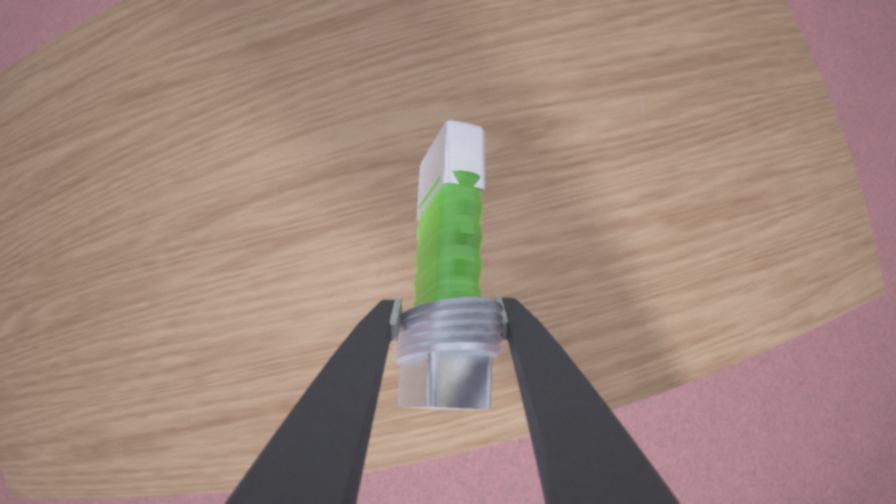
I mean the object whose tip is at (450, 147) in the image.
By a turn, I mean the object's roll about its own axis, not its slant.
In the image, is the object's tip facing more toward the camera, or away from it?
away

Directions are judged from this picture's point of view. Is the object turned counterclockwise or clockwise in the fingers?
clockwise

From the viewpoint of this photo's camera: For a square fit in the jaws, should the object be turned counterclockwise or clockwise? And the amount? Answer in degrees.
counterclockwise, 19°

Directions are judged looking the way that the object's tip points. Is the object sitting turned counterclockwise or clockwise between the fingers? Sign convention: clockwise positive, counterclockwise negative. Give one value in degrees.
19

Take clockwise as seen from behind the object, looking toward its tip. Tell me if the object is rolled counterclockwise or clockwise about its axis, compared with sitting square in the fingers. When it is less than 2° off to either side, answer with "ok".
clockwise
